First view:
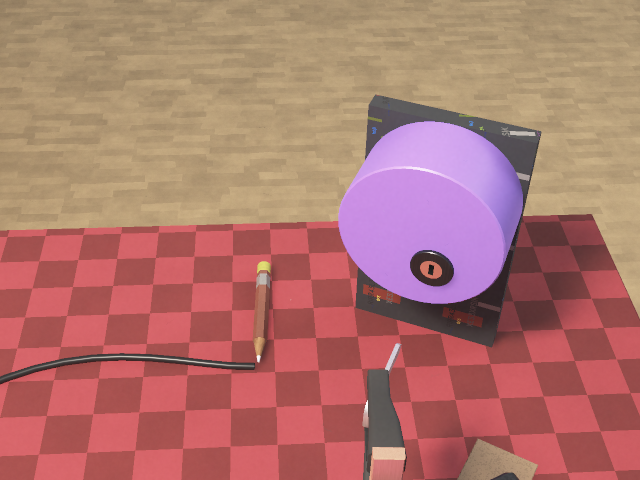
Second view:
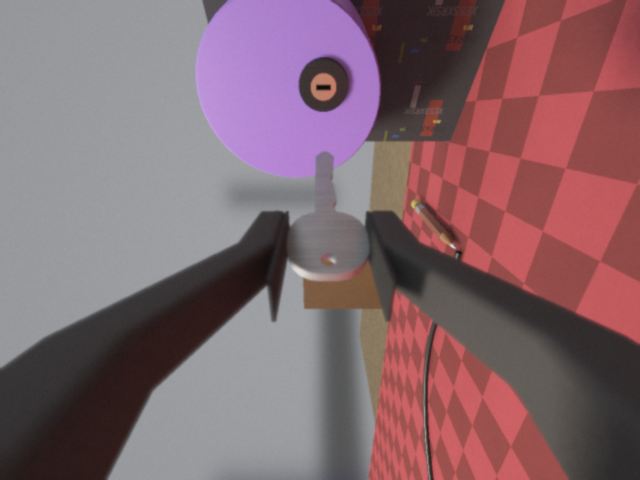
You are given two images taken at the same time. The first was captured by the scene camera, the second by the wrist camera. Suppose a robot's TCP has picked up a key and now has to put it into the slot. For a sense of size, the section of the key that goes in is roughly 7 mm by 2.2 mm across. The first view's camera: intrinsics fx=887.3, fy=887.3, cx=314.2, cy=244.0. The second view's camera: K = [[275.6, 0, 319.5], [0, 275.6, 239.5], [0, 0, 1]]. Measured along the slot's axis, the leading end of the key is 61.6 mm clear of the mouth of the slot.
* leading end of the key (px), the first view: (399, 344)
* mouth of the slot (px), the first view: (431, 269)
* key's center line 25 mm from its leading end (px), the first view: (384, 379)
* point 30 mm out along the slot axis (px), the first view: (415, 304)
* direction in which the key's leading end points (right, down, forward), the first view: [0.37, -0.62, 0.69]
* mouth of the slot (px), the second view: (323, 87)
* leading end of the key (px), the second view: (325, 154)
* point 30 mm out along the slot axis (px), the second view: (324, 114)
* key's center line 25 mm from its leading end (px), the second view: (326, 200)
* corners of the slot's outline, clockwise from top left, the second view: (315, 84), (331, 84), (330, 90), (315, 90)
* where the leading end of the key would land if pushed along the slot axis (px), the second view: (323, 86)
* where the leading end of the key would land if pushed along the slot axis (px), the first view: (431, 270)
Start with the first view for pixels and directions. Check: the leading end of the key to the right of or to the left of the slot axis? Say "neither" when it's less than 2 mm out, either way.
neither
